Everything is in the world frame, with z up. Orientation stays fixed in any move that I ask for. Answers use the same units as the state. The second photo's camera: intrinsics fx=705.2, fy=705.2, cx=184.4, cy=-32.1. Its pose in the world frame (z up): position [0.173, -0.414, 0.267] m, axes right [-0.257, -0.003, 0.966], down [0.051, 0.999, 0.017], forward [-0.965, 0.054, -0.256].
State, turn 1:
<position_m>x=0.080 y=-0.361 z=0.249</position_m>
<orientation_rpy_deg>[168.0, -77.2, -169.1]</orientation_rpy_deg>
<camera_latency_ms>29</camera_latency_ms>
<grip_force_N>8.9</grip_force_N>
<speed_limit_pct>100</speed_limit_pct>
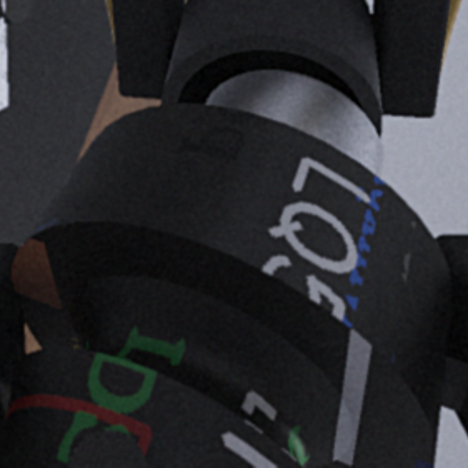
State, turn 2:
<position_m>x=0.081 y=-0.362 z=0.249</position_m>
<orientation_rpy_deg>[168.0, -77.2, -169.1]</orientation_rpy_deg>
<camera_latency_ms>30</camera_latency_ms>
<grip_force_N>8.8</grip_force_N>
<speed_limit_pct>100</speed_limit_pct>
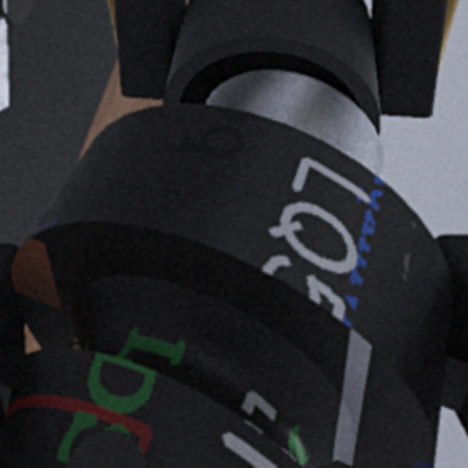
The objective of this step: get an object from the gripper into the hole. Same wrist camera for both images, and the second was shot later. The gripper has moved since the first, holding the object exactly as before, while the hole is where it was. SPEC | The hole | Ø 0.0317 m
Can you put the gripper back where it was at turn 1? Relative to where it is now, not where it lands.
x=-0.001 y=0.001 z=0.000
